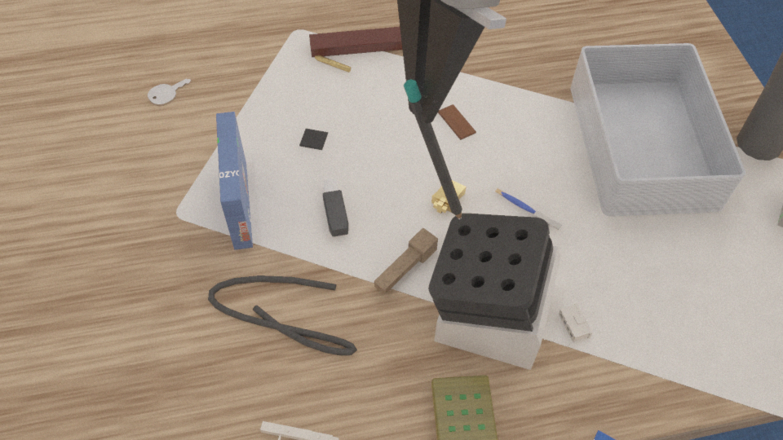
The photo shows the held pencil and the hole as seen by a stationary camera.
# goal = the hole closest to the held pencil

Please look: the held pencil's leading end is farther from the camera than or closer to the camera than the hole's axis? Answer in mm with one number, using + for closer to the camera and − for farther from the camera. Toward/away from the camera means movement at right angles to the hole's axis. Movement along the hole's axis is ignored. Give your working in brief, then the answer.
Leading end at (460, 219), hole at (464, 230)
Gap along the axis ≈ 7.4 mm
Pushed straight in, it lands at (462, 225)
Its miss has a component of 5.5 px farther from the camera
Scale that way ≈ 0.97 px/mm
Offset = 5.5 / 0.97 = 5.7 mm
Answer: -5.7
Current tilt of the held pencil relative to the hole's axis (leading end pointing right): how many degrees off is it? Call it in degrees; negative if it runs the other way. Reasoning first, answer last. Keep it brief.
Leading end at (460, 219)
50 mm back along its center line: (444, 176)
If it were straight, that would be at (444, 176)
The difference has a component of 0.0 px left
At about 1.38 px/mm, that's 0.0 / 1.38 = 0.0 mm
Its tail end leans asin(0.0 / 50) = 0° that way
Answer: 0
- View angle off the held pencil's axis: 41°
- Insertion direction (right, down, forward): [0.29, 0.62, 0.73]
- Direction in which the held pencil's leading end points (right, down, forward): [0.29, 0.62, 0.73]
